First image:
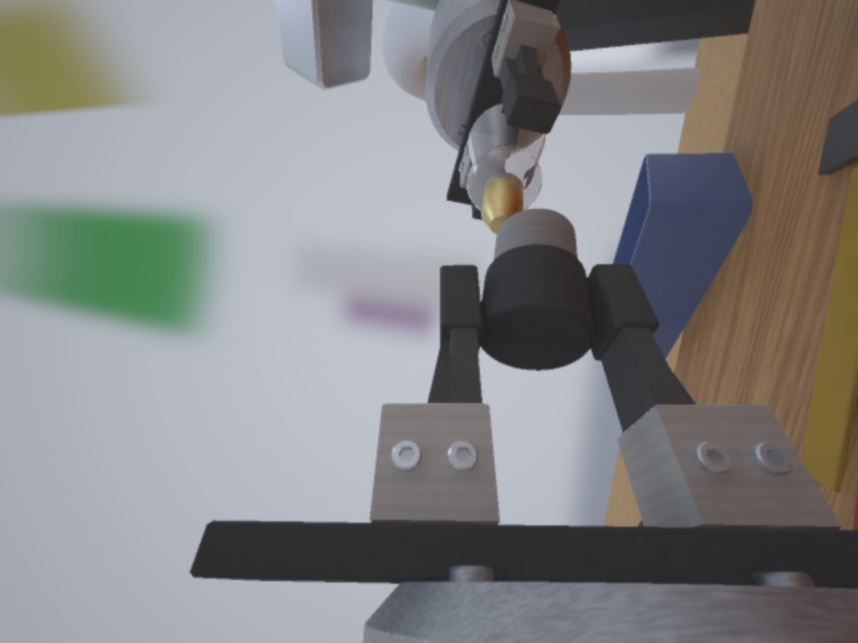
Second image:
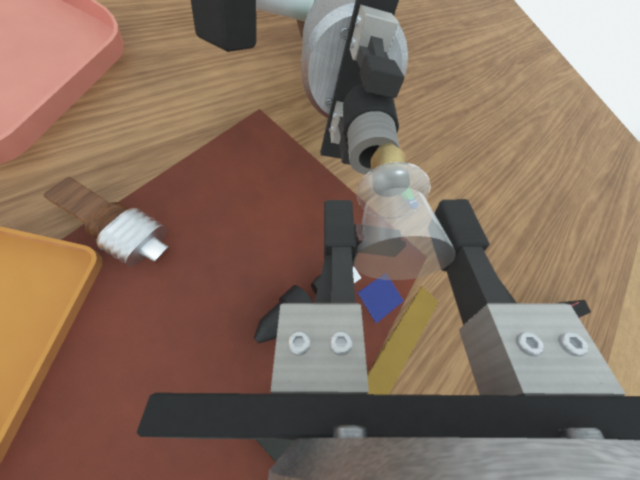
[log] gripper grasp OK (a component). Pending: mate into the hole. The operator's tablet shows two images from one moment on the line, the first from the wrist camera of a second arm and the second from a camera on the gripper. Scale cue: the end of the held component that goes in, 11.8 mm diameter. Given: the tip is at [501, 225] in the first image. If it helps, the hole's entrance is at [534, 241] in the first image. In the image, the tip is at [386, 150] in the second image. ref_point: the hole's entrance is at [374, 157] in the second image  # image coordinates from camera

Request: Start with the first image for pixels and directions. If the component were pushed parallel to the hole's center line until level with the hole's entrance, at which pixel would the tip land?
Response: [500, 238]
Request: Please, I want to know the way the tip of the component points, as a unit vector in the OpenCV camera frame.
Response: [-0.15, 0.80, -0.57]
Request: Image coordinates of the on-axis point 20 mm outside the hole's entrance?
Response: [535, 198]
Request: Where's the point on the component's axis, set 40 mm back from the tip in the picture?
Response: [505, 150]
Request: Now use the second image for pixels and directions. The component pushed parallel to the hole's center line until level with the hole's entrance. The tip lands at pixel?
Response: [384, 139]
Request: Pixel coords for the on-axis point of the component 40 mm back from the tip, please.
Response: [400, 247]
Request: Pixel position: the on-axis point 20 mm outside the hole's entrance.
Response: [379, 197]
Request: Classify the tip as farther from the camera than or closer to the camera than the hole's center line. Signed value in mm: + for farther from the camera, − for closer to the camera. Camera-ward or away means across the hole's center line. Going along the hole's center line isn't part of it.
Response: -7.7
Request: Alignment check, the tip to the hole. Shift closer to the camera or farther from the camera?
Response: Farther
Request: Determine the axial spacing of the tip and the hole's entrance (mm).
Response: 5.6 mm
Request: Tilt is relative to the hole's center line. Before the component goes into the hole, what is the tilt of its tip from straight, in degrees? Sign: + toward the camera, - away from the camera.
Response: -3°
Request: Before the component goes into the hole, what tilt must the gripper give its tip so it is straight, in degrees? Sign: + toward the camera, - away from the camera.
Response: +3°
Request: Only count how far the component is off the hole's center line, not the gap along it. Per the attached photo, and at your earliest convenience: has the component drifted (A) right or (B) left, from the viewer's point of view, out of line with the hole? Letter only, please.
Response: A
